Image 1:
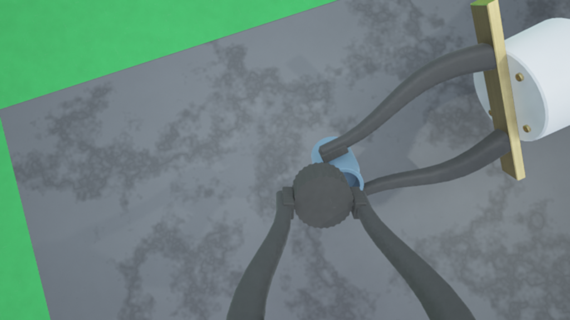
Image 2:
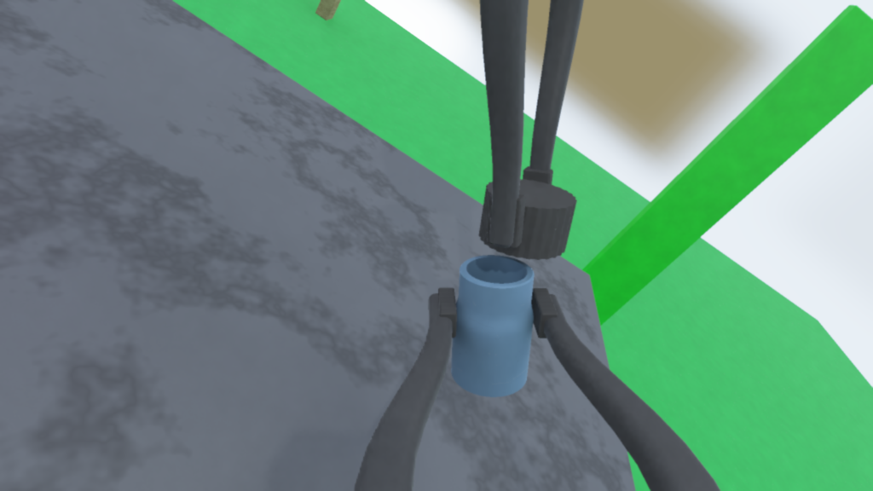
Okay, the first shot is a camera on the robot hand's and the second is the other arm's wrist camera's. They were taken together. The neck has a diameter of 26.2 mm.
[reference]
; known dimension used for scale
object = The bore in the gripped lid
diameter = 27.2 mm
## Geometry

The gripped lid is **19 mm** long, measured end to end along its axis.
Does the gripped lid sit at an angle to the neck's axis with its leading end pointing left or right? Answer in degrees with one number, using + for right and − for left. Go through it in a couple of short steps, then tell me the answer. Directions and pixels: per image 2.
Leading end at (521, 240)
10 mm back along its center line: (526, 215)
If it were straight, that would be at (524, 214)
The difference has a component of 2.4 px right
At about 2.8 px/mm, that's 2.4 / 2.8 = 0.9 mm
Its rear end leans asin(0.9 / 10) = 5° that way, so its leading end points left
Answer: -5
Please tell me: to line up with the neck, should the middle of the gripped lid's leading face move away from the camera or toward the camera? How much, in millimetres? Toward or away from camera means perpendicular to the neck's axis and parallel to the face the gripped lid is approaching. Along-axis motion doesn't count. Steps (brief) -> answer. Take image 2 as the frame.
Image 2: leading end at (521, 240), neck at (496, 269)
Image 1: leading end at (319, 187), neck at (342, 187)
Let g be the gap along the axis, d the offset away from image 2's camera, and s the offset to the right in image 2
s ≈ 8.0 mm
In image 2 it looks 11.6 mm out along the axis: 0.9 g + 0.43 d - 0.01 s = 11.6
In image 1 it looks -12.6 mm across the axis (right is positive): -0.99 d + 0.11 s = -12.6
Solving: g = 6.5 mm, d = 13.6 mm
Answer: toward, 13.6 mm
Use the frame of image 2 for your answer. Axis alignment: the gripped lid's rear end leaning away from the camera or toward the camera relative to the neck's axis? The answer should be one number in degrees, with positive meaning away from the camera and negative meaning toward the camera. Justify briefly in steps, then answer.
If it were straight, the gripped lid would be seen about 68° from end-on
It's seen about 68° from end-on
Its rear end leans 68 - 68 = 0°
Answer: 0
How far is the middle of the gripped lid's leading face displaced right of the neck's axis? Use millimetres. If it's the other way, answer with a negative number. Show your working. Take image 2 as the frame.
Leading end at (521, 240), neck at (496, 269)
Gap along the axis ≈ 6.4 mm
Pushed straight on, it lands at (520, 256)
Its miss has a component of 22.3 px right
Scale that way ≈ 2.78 px/mm
Offset = 22.3 / 2.78 = 8.0 mm
Answer: +8.0
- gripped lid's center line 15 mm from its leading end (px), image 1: (322, 199)
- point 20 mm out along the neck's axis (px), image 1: (349, 206)
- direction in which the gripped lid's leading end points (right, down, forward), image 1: [-0.02, -0.39, 0.92]
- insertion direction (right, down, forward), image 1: [-0.03, -0.46, 0.89]
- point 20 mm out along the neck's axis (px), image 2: (500, 216)
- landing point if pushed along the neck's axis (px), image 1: (318, 181)
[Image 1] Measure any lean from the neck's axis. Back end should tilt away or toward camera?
away
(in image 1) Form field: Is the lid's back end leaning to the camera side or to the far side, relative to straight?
The back end leans 5° to the camera side.
